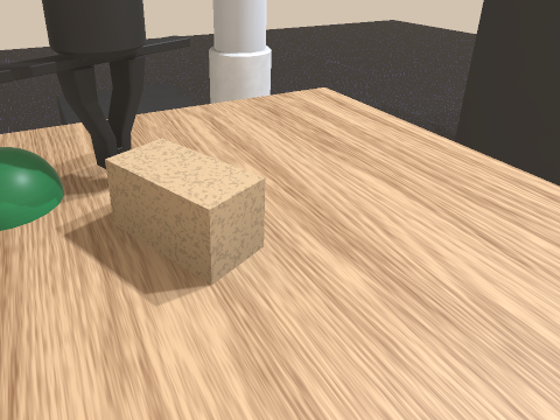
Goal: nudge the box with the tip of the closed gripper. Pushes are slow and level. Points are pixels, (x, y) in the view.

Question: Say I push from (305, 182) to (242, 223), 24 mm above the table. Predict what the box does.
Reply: It slides, and turns clockwise by about 25° (seen from above).
